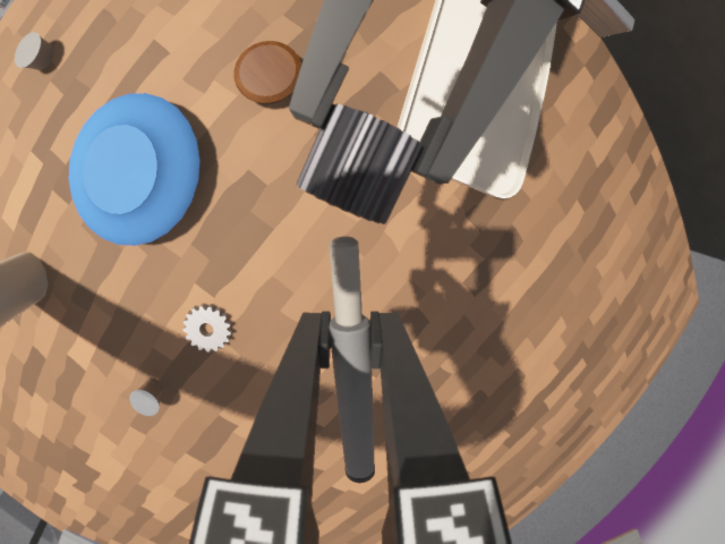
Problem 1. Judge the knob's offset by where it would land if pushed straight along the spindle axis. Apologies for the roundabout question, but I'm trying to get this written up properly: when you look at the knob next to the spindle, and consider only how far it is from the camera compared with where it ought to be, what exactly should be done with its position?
Move it farther from the camera

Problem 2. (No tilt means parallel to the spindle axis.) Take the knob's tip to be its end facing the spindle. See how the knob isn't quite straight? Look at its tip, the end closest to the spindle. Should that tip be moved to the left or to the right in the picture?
Right

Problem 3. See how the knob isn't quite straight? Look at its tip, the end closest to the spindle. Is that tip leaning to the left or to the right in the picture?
Left

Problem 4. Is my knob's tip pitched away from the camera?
No.

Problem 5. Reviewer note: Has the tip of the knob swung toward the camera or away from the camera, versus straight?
The tip has swung 3° toward the camera.
